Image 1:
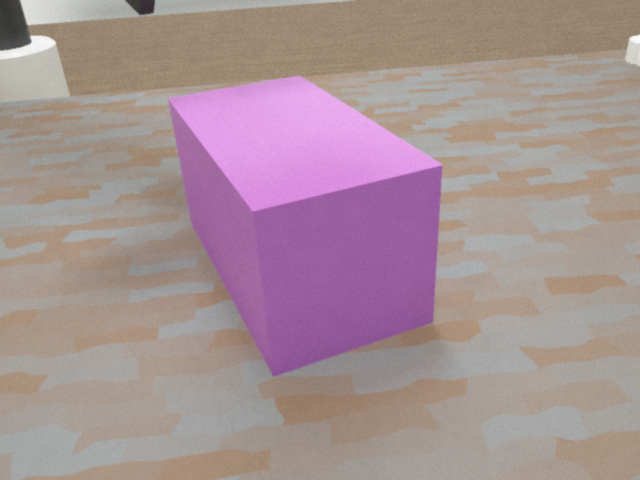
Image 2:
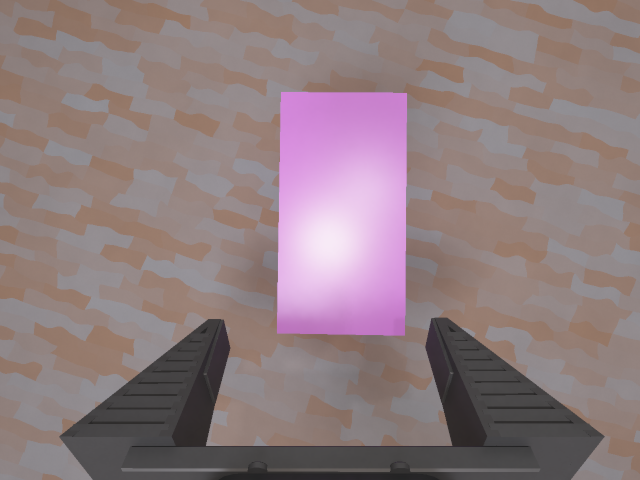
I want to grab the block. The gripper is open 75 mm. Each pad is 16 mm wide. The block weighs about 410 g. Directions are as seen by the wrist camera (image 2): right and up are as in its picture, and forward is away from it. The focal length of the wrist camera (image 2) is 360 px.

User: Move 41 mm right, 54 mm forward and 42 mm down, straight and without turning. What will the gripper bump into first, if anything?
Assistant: Nothing
